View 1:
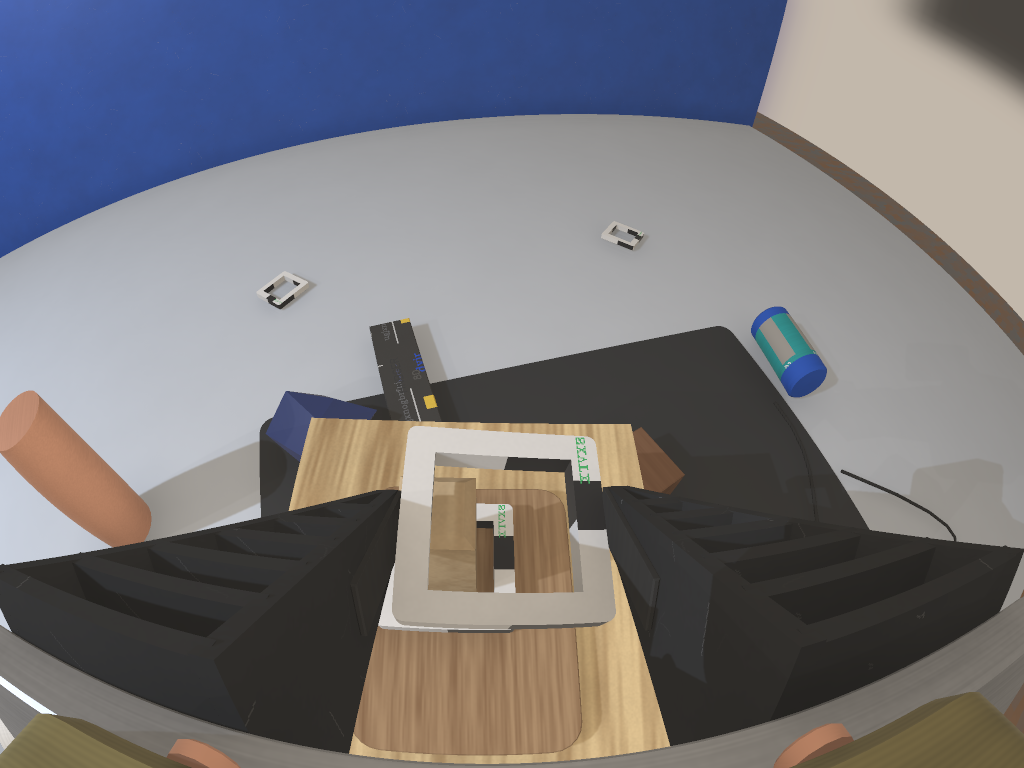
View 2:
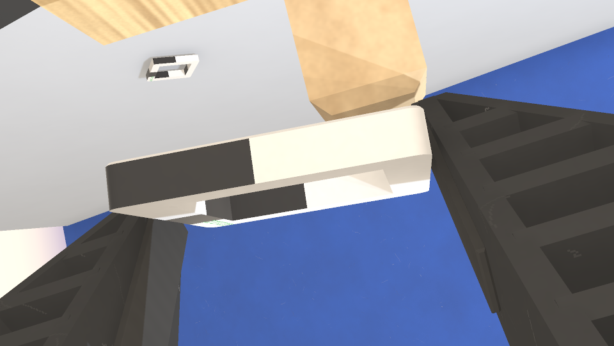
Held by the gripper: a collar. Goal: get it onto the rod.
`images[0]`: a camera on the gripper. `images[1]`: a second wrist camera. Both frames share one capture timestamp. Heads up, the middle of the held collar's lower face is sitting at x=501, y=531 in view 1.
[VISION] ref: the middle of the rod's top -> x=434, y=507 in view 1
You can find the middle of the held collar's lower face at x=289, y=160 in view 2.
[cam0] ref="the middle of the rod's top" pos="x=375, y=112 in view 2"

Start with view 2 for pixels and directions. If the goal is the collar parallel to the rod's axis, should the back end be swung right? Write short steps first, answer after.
Leading end at x=289, y=160
10 mm back along its center line: x=301, y=242
If it were straight, that would be at x=308, y=241
The difference has a component of 7.5 px left
At about 8.34 px/mm, that's 7.5 / 8.34 = 0.9 mm
Its back end leans asin(0.9 / 10) = 5° that way, so its leading end points right
Answer: Yes

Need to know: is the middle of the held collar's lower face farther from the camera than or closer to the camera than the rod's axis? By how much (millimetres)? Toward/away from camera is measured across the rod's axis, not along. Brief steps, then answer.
View 2: leading end at x=289, y=160, rod at x=375, y=112
View 1: leading end at x=501, y=531, rod at x=434, y=507
Let g be the gap along the axis, d the offset away from view 2's camera, and s the offset to the right in view 2
s ≈ -12.0 mm
In view 2 it looks 2.9 mm out along the axis: 0.98 g + 0.21 d + 0.02 s = 2.9
In view 1 it looks -5.9 mm out along the axis: 0.42 g + 0.86 d + 0.28 s = -5.9
Solving: g = 4.3 mm, d = -5.0 mm
Answer: Closer, 5.0 mm

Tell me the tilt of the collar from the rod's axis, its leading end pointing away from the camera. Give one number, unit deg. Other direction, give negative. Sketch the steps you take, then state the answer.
If it were straight, the collar would be seen about 80° from end-on
It's seen about 79° from end-on
Its back end leans 80 - 79 = 1° closer to the camera, so its leading end points farther from the camera
Answer: 1

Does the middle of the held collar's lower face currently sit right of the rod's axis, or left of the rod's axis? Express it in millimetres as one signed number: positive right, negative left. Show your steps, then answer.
Leading end at x=289, y=160, rod at x=375, y=112
Gap along the axis ≈ 4.2 mm
Pushed straight on, it lands at x=281, y=128
Its miss has a component of 95.2 px left
Scale that way ≈ 7.92 px/mm
Offset = 95.2 / 7.92 = 12.0 mm
Answer: -12.0
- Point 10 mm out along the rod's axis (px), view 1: x=429, y=481
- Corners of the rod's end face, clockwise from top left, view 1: x=408, y=480, x=464, y=482, x=463, y=535, x=403, y=533
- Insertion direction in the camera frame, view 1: [-0.07, 0.65, 0.76]
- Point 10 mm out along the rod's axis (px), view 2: x=395, y=186
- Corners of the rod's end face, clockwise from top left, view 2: x=331, y=115, x=414, y=92, x=415, y=109, x=341, y=130
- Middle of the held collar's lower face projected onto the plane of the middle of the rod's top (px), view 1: x=500, y=540

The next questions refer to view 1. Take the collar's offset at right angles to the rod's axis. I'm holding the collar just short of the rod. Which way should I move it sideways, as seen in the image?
Left.
